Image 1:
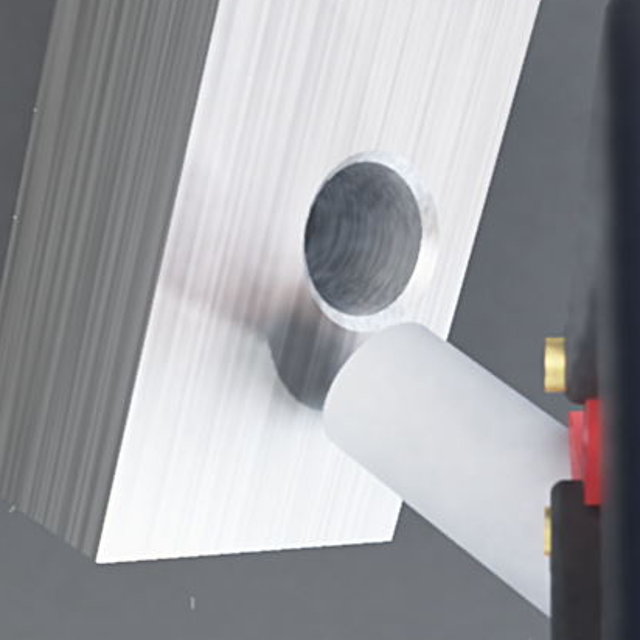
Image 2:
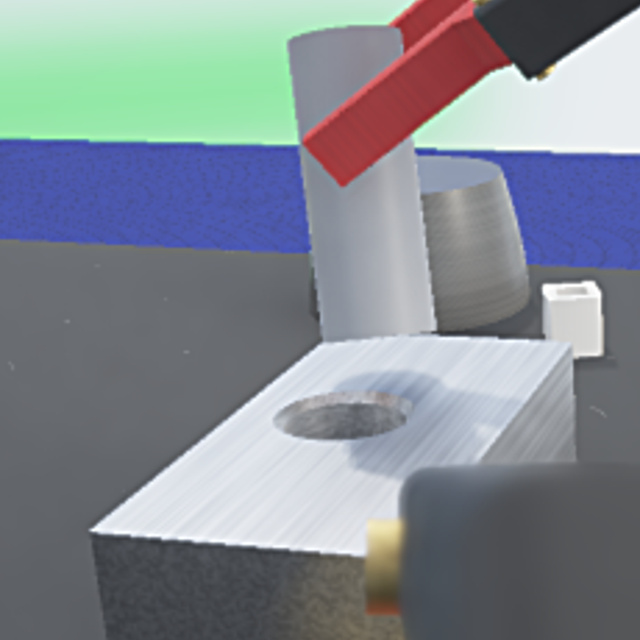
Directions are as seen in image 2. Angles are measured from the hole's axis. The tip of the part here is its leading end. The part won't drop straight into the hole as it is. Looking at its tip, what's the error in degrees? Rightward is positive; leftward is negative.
+2°

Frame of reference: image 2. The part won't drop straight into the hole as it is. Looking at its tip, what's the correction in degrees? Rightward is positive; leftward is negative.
-2°

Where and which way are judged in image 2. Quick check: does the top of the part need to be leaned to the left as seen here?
No.

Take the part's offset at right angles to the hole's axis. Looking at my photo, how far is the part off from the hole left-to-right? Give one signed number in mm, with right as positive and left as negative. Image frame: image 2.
+9 mm

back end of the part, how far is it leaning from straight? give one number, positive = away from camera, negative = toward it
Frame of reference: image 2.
+18°

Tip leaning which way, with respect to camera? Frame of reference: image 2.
Toward the camera.

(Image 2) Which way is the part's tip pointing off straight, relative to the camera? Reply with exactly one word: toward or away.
toward

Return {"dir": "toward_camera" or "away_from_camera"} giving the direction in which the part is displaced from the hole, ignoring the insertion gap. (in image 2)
{"dir": "away_from_camera"}

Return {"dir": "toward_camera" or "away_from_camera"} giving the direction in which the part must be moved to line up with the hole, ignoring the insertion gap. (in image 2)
{"dir": "toward_camera"}
